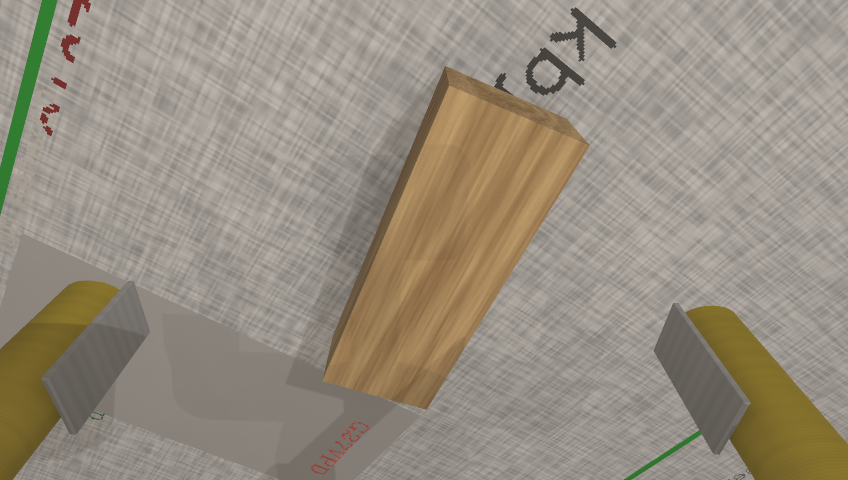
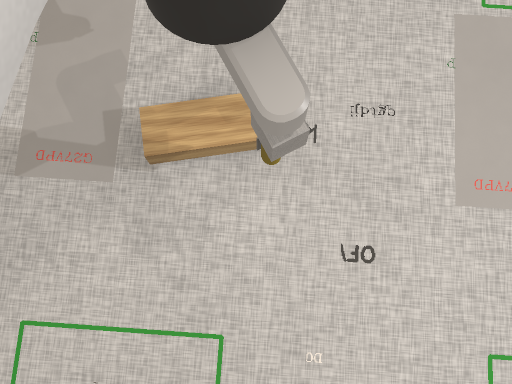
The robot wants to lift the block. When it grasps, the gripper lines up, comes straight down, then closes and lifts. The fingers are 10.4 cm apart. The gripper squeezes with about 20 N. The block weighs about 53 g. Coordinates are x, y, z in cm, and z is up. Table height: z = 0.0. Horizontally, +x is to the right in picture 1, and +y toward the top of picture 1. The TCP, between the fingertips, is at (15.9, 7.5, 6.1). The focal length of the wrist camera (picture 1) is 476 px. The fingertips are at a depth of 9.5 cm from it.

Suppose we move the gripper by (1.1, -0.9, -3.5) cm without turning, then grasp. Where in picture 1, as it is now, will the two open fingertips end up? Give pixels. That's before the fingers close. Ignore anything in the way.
(258, 249) and (639, 265)

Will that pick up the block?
No.

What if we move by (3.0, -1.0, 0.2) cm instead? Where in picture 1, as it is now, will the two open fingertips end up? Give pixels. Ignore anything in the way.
(301, 350) and (799, 368)

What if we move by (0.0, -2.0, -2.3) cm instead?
(210, 312) and (605, 327)

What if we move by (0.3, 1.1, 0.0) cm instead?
(142, 261) and (693, 284)

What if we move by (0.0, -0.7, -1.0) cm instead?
(175, 303) and (635, 321)

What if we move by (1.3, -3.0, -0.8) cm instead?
(249, 383) and (667, 397)
